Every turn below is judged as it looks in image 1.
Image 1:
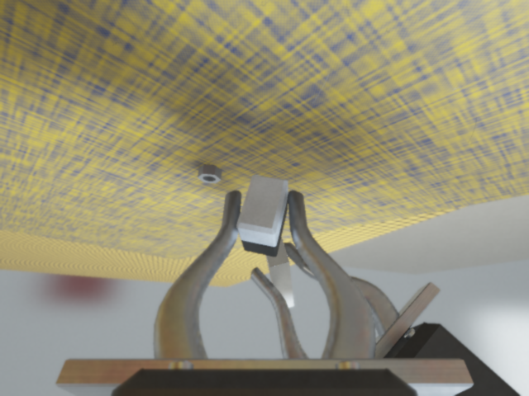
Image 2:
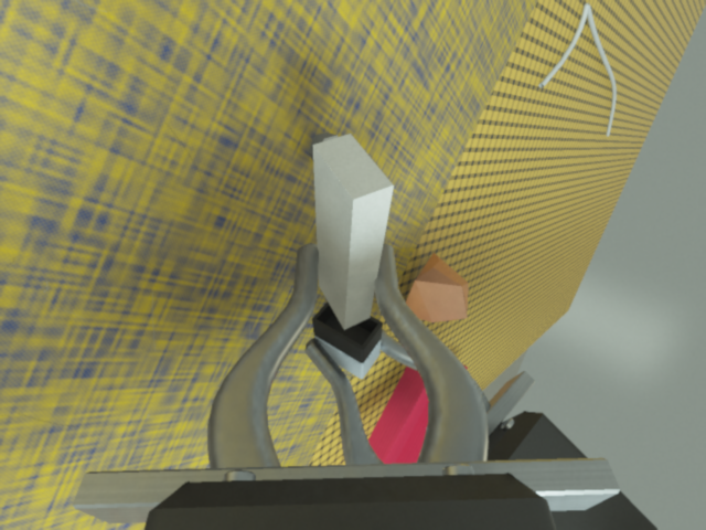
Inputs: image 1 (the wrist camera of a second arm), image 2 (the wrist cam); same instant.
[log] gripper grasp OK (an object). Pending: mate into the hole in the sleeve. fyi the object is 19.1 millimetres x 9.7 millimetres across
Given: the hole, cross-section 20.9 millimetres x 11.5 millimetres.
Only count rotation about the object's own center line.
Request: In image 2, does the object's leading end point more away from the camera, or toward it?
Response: Away

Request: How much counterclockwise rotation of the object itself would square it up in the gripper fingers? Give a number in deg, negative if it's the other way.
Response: +27

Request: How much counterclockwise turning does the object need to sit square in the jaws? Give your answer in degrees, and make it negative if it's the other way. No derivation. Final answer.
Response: +27
